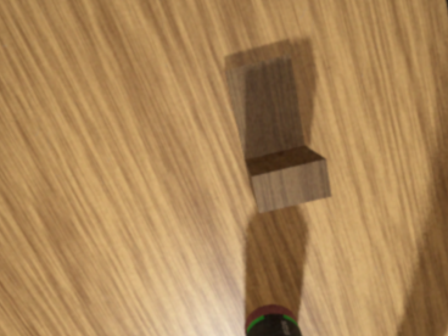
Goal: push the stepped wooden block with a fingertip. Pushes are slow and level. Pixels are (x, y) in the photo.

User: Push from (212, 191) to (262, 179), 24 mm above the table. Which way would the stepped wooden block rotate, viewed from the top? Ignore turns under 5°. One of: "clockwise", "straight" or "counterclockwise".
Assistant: counterclockwise

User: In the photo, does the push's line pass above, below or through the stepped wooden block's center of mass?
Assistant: Below it

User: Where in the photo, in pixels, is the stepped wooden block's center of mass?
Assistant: (278, 156)

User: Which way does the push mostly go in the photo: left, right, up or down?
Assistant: right
